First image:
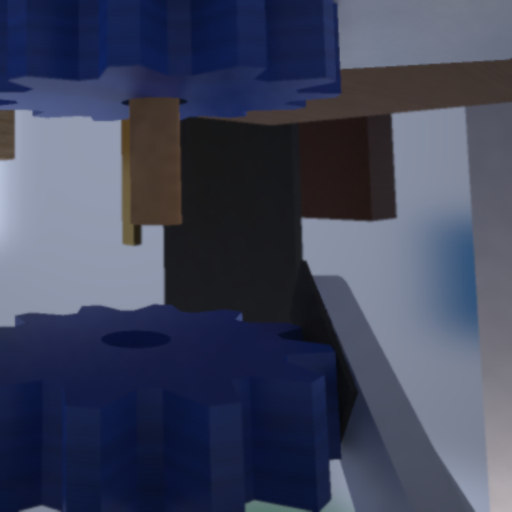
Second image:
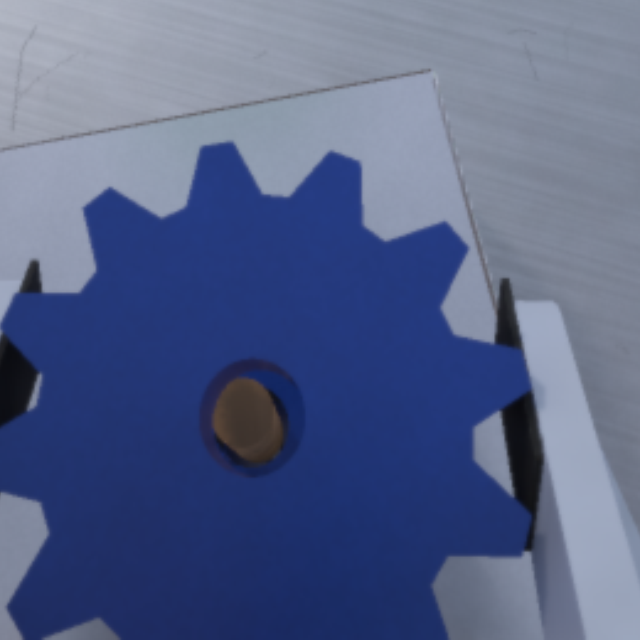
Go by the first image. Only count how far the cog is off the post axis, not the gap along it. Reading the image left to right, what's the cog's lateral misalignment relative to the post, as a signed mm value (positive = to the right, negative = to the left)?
-3.3 mm
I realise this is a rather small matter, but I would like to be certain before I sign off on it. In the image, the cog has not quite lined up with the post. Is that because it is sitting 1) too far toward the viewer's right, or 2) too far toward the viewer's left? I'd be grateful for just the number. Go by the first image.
2
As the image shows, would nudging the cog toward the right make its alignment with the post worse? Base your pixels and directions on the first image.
No
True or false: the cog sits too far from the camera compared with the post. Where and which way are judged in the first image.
False
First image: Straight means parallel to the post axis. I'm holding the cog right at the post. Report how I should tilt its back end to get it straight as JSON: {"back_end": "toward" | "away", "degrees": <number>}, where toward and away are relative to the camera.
{"back_end": "away", "degrees": 2}
